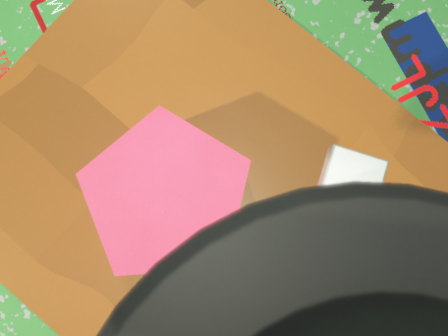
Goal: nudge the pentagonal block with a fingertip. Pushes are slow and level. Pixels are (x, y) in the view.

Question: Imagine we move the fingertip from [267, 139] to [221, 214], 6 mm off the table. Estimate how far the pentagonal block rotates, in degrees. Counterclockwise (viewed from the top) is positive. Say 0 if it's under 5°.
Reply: -31
